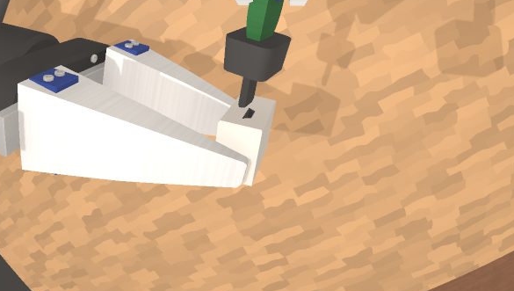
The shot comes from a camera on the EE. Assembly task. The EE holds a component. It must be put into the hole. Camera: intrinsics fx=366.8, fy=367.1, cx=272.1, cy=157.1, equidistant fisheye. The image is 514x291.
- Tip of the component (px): [246, 103]
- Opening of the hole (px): [249, 113]
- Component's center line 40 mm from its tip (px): [264, 16]
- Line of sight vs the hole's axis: 68°
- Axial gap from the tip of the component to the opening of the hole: 6.2 mm
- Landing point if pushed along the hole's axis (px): [244, 116]

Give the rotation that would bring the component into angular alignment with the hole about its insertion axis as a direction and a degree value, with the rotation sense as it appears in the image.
anticlockwise 13 deg

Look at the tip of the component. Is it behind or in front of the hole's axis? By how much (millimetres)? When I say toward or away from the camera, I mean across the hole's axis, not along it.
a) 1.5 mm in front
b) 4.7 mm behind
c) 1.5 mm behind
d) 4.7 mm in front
d

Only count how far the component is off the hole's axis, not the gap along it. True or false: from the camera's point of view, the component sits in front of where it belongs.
True

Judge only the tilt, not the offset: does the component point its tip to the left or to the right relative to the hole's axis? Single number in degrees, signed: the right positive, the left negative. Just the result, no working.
-1

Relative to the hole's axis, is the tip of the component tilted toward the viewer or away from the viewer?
Away

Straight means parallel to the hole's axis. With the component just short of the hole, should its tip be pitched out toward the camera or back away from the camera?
Out toward the camera
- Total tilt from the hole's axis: 7°
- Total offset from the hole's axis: 5.2 mm
